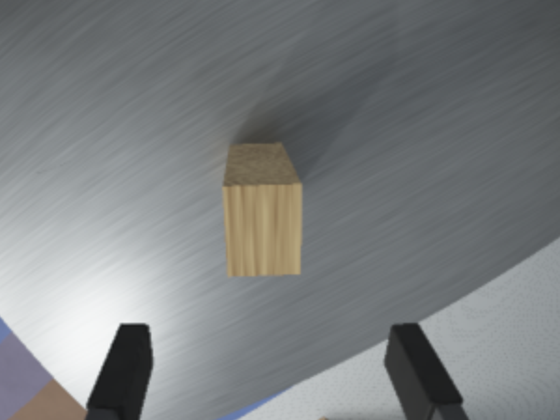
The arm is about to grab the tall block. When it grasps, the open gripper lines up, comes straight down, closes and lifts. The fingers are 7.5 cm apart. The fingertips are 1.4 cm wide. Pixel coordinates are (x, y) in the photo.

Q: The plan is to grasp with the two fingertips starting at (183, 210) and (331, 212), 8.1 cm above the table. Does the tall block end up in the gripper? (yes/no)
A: yes
